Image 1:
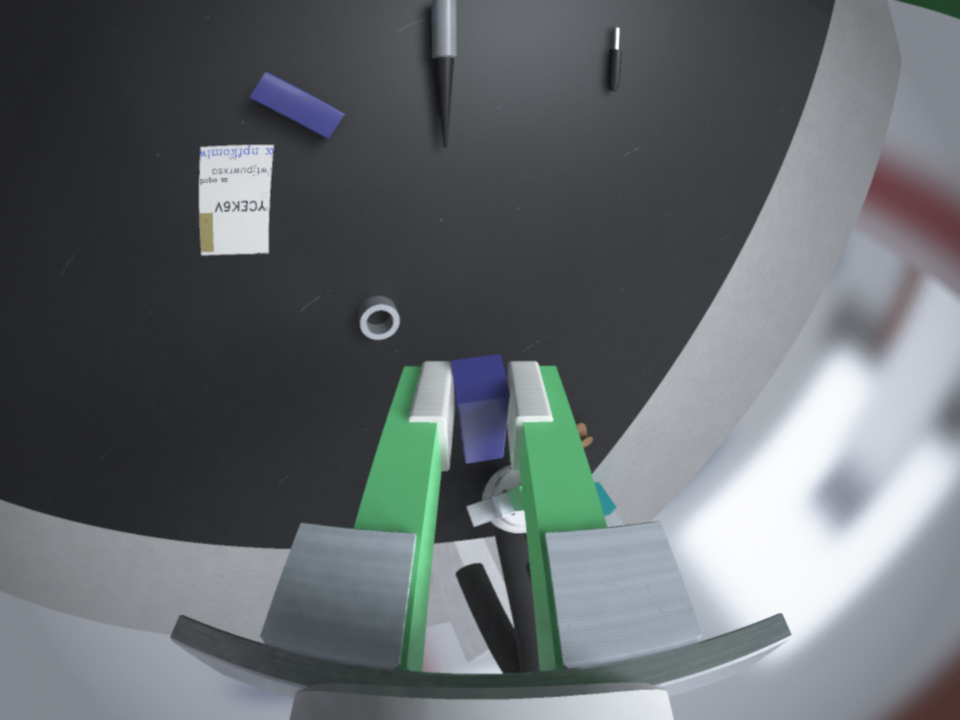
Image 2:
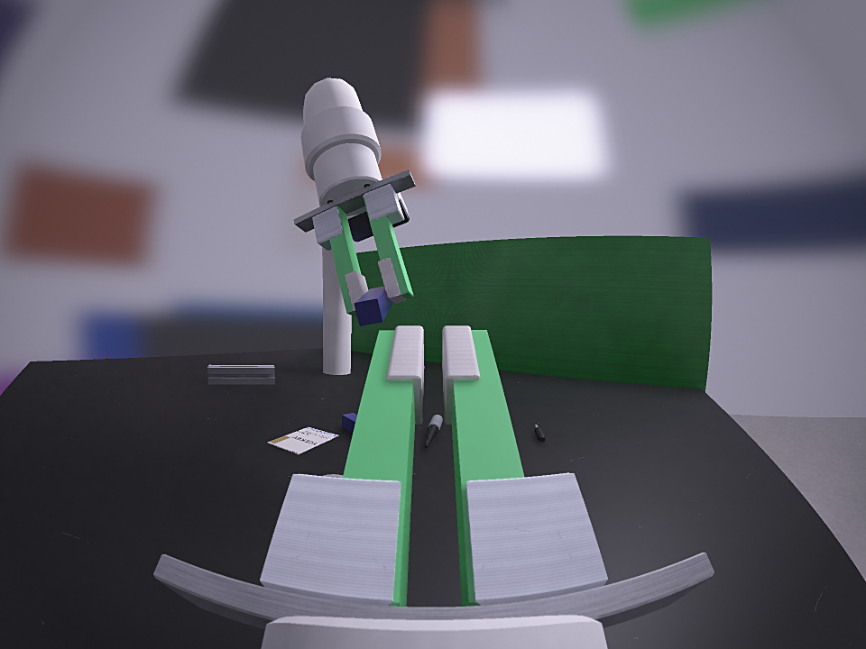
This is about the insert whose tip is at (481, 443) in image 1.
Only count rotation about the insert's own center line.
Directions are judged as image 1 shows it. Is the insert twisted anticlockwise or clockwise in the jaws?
anticlockwise
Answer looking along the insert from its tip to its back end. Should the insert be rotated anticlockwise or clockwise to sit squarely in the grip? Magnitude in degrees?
anticlockwise, 9°
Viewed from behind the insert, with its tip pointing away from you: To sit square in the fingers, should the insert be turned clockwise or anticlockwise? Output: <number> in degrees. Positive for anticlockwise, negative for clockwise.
-9
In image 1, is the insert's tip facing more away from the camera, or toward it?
away
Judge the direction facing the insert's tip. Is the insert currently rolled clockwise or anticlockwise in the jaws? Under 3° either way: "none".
clockwise
